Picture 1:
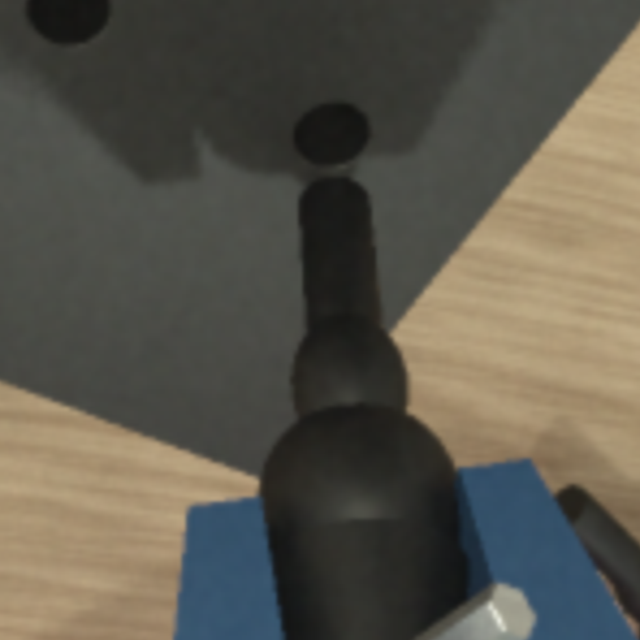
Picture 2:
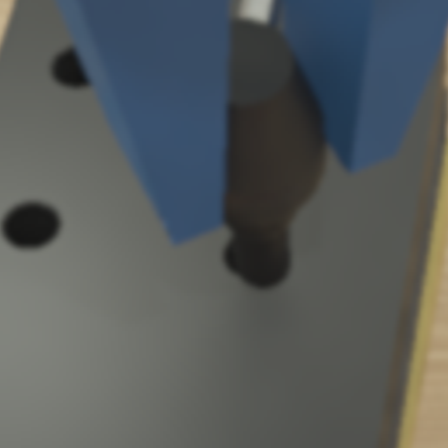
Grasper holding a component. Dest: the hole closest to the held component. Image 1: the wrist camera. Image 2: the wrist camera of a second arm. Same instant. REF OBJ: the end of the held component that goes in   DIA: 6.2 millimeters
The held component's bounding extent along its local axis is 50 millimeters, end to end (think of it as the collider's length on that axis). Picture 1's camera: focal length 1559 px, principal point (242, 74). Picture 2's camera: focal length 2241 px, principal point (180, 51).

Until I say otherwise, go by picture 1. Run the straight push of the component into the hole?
No. Swing the component's tail end 8° to the right and 10° toward the viewer, pivoting on its tip. Shift the component 1 mm to the right and 4 mm toward the viewer. Then guide it straight in.
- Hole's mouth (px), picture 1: (332, 136)
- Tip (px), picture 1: (333, 199)
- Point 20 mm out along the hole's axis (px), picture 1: (374, 278)
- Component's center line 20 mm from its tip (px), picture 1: (350, 390)
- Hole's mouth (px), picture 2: (253, 253)
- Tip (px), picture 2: (263, 264)
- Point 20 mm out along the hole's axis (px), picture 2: (247, 146)
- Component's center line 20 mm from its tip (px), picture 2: (256, 192)
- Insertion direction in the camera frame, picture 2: [0.06, 0.65, 0.76]
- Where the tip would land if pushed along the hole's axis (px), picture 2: (264, 282)
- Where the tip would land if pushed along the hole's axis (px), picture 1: (327, 176)
